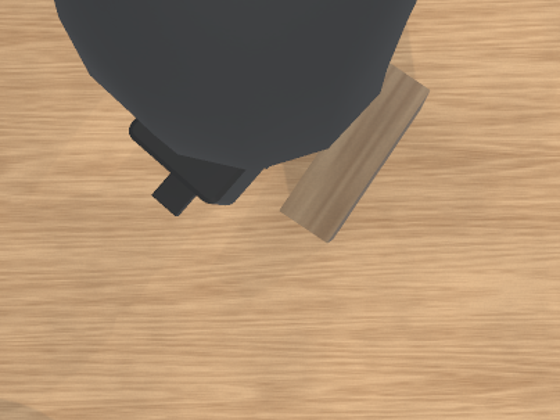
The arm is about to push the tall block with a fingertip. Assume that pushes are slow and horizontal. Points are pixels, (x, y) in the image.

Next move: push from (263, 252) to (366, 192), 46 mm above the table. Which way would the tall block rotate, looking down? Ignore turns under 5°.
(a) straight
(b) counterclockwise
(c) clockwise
b
